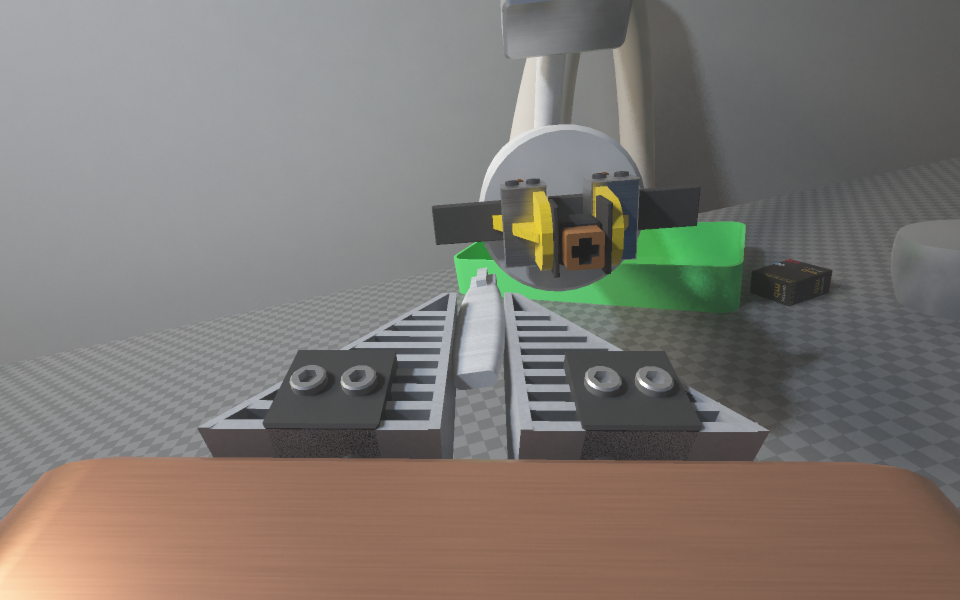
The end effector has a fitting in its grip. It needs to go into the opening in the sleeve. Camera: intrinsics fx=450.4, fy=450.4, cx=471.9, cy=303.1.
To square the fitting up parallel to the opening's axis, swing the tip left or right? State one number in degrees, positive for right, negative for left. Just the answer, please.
0
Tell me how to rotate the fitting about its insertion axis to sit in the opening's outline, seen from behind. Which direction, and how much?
Clockwise, 6 degrees
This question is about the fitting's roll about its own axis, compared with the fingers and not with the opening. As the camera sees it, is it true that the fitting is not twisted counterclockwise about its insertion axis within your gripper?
No
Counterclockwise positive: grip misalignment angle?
+10°
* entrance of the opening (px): [585, 251]
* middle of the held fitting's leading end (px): [484, 279]
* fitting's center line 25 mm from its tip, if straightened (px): [482, 310]
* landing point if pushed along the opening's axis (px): [484, 273]
